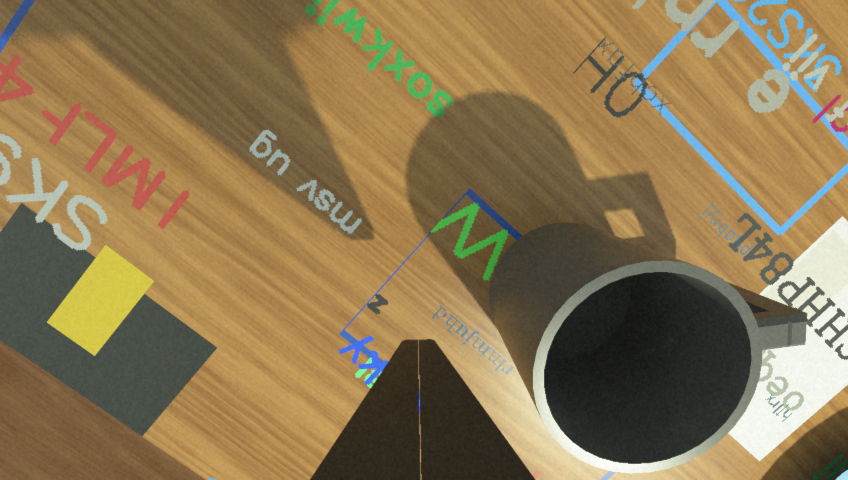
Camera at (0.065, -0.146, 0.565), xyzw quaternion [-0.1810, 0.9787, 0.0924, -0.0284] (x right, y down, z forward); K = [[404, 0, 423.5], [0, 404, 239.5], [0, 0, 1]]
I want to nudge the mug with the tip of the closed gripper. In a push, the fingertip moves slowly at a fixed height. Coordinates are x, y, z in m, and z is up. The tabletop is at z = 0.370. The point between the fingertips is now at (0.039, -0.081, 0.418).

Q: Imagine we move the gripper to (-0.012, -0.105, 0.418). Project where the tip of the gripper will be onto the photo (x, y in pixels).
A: (563, 333)

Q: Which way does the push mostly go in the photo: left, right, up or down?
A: right

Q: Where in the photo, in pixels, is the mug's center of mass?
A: (602, 317)

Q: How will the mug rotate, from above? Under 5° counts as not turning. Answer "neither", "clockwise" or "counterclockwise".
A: neither

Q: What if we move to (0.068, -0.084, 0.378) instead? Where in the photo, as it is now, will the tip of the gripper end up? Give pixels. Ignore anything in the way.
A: (364, 281)

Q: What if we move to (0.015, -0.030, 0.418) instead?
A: (430, 470)

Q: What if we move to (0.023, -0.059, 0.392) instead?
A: (433, 372)

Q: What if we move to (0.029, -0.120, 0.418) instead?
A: (480, 261)

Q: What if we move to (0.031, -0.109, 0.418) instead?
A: (464, 288)

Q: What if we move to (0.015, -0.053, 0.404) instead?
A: (446, 403)

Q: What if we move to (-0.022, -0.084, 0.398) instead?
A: (547, 363)

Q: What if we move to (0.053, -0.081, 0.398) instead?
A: (388, 312)
